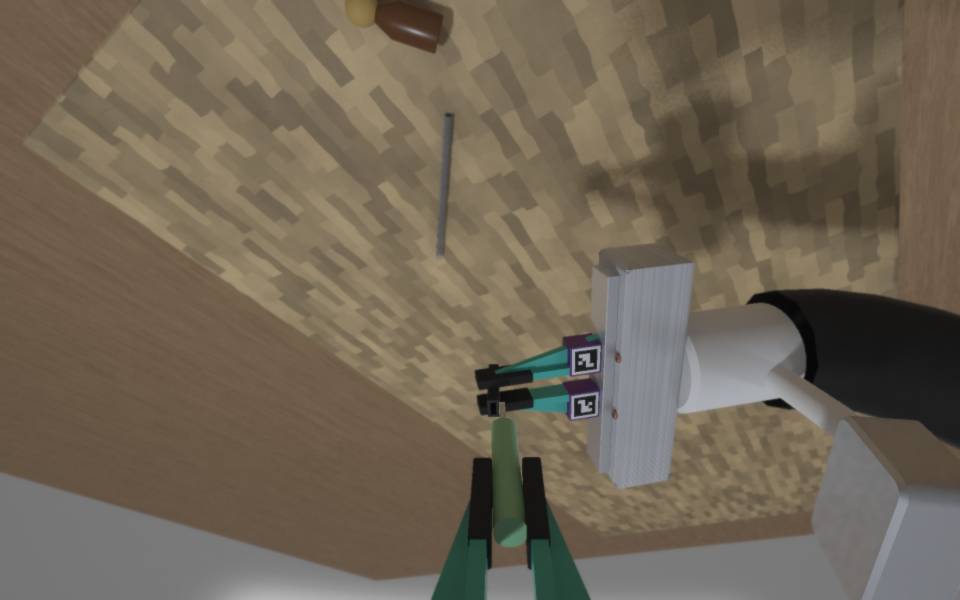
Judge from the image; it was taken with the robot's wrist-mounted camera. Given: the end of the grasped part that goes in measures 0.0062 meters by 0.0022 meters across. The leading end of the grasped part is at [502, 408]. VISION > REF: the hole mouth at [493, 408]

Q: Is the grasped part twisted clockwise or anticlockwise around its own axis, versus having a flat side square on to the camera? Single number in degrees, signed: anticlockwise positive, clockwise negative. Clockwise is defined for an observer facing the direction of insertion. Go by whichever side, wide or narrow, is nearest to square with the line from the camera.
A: -2

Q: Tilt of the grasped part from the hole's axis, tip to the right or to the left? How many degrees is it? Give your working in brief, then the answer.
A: Tip at [502, 408]
50 mm back along its center line: [509, 515]
If it were straight, that would be at [503, 518]
The difference has a component of 5.6 px to the right
At about 3.68 px/mm, that's 5.6 / 3.68 = 1.5 mm
Its rear end leans asin(1.5 / 50) = 2° that way, so its tip points to the left
=> Left, 2°

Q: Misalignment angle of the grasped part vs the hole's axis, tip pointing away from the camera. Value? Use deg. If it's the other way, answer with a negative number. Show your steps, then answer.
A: Tip at [502, 408]
50 mm back along its center line: [509, 515]
If it were straight, that would be at [503, 518]
The difference has a component of 3.3 px nearer to the camera
At about 2.73 px/mm, that's 3.3 / 2.73 = 1.2 mm
Its rear end leans asin(1.2 / 50) = 1° that way, so its tip points further from the camera
=> 1

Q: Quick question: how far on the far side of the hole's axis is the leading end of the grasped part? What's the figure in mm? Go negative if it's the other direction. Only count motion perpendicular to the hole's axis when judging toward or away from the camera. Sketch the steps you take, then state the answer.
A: Tip at [502, 408], hole at [493, 408]
Gap along the axis ≈ 43.8 mm
Pushed straight in, it lands at [501, 352]
Its miss has a component of 56.7 px nearer to the camera
Scale that way ≈ 1.8 px/mm
Offset = 56.7 / 1.8 = 31.5 mm
=> -31.5
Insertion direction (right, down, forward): [0.04, -0.38, 0.92]
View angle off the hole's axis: 36°
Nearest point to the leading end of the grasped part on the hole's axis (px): [492, 474]
